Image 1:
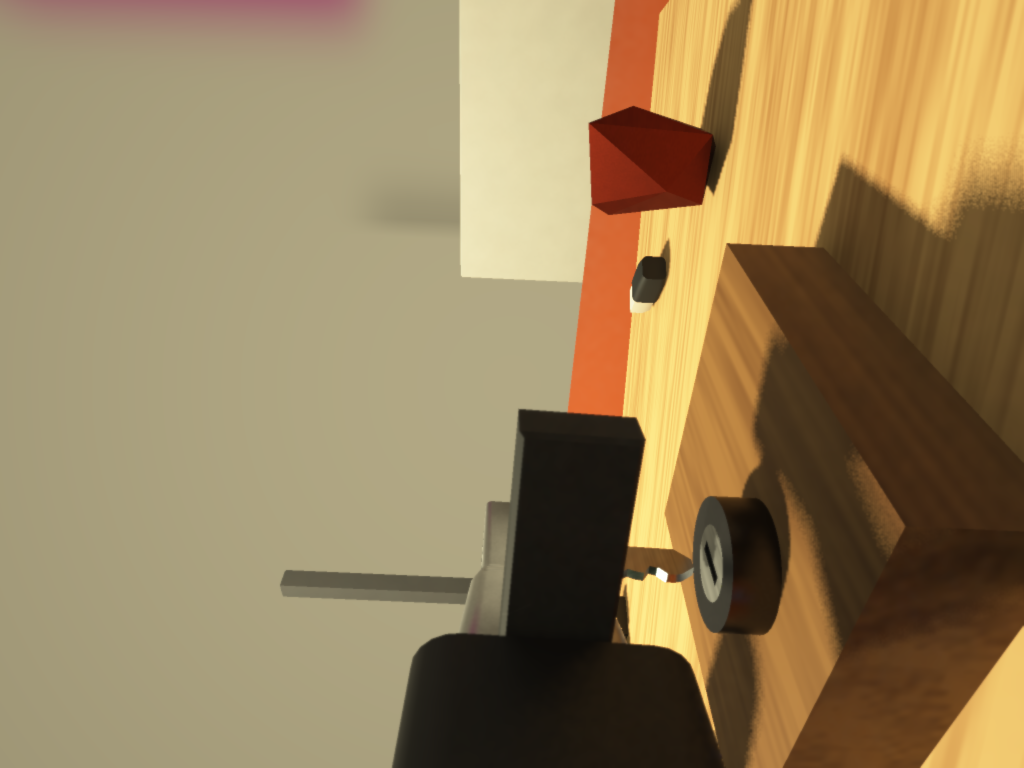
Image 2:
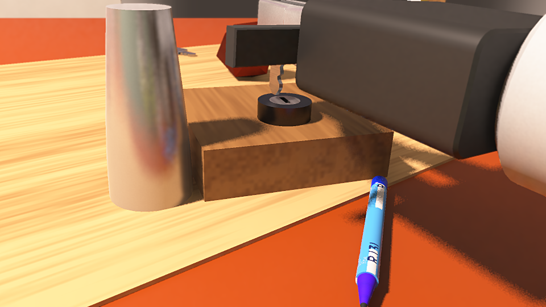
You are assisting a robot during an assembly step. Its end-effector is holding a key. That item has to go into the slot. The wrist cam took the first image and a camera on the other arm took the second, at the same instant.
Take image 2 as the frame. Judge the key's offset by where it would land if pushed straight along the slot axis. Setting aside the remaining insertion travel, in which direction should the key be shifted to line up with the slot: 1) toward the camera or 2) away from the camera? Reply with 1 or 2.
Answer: 1
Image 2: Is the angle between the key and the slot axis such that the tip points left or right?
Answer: Left
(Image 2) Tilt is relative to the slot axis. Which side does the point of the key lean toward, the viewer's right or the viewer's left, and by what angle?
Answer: The viewer's left, 2°
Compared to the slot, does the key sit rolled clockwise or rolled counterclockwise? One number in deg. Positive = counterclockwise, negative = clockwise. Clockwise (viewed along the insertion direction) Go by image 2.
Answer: 12
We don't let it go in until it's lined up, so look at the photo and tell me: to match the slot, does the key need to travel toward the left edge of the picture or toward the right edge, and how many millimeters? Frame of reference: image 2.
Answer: Toward the right edge, 5 mm
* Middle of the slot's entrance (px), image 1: (710, 562)
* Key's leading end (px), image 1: (691, 567)
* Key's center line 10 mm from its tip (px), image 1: (643, 563)
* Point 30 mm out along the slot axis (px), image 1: (560, 556)
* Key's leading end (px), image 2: (275, 94)
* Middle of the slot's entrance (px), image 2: (284, 100)
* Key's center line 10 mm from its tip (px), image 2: (276, 73)
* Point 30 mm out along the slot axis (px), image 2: (288, 36)
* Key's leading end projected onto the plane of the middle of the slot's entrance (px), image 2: (275, 99)
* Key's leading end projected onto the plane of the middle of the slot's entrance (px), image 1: (704, 567)
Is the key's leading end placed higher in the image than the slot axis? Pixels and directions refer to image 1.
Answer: No
